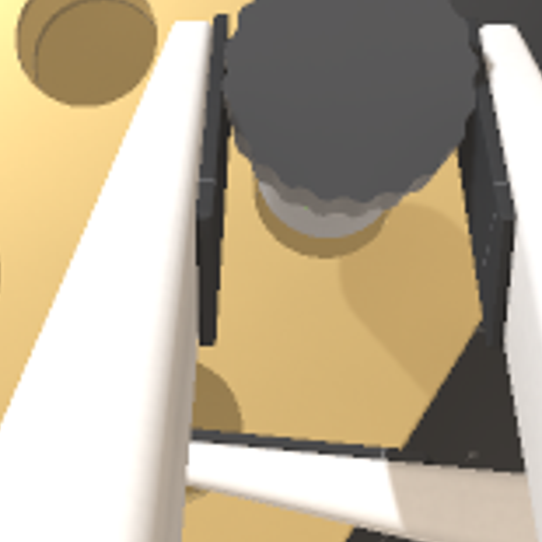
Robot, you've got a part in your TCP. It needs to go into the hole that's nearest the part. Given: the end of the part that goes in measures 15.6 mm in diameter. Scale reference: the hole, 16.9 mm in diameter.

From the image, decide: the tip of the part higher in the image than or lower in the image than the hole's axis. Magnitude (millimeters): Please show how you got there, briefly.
Bottom at [327, 168], hole at [324, 187]
Gap along the axis ≈ 12.4 mm
Pushed straight in, it lands at [324, 182]
Its miss has a component of 5.2 px toward the top of the picture
Scale that way ≈ 8.38 px/mm
Offset = 5.2 / 8.38 = 0.6 mm
Answer: higher, 0.6 mm
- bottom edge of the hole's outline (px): [324, 258]
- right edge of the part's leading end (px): [390, 169]
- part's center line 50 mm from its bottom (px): [346, 91]
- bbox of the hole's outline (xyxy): [253, 117, 395, 258]
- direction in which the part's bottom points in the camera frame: [-0.04, 0.13, 0.99]
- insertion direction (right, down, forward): [-0.04, 0.13, 0.99]
